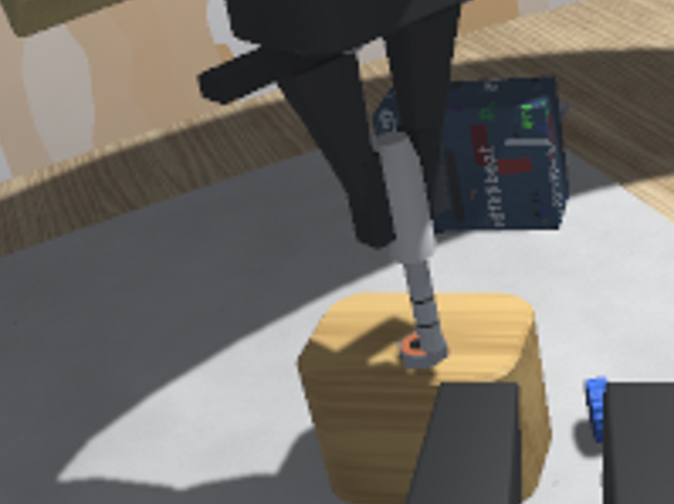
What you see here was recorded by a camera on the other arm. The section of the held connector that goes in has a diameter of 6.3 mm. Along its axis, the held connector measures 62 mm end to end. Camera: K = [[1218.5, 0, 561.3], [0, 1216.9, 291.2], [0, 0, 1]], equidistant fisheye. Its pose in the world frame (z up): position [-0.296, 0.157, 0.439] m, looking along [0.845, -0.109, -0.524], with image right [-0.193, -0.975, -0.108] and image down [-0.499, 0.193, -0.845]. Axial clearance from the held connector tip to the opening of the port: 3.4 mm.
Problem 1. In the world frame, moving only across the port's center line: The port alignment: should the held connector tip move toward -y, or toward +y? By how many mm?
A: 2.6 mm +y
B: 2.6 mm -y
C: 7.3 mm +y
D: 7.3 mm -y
A
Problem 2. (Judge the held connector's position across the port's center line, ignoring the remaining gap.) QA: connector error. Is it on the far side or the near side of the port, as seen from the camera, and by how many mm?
Near side, 9.3 mm
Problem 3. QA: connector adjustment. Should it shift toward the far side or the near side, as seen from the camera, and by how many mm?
Far side, 9.3 mm
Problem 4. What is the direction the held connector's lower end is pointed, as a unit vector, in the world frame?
[0.01, 0.00, -1.00]
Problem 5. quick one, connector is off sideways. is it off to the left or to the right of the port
to the right
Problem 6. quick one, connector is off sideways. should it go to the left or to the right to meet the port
to the left
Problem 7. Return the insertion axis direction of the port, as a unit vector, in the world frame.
[0.00, 0.00, -1.00]
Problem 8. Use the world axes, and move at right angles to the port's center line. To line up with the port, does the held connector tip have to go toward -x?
no
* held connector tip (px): (432, 349)
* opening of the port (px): (422, 343)
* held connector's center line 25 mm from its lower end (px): (416, 269)
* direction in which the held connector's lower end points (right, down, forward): [0.11, 0.84, 0.53]
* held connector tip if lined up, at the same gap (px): (420, 333)
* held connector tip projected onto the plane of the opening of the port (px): (435, 360)
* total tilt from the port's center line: 0 degrees
